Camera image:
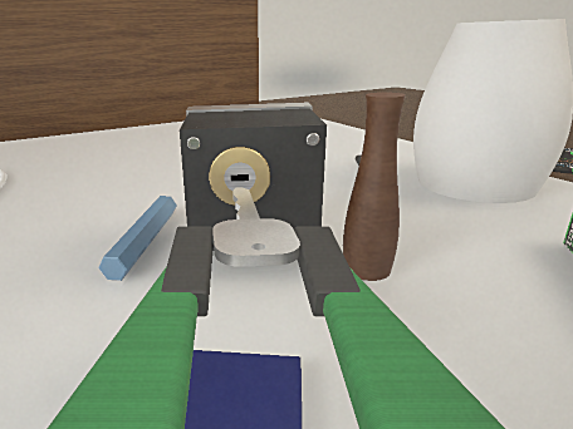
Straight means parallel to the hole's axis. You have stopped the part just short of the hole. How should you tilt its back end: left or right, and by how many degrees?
Left, 5.1°
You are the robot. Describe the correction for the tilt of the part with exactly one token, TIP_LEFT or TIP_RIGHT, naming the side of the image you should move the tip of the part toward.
TIP_RIGHT
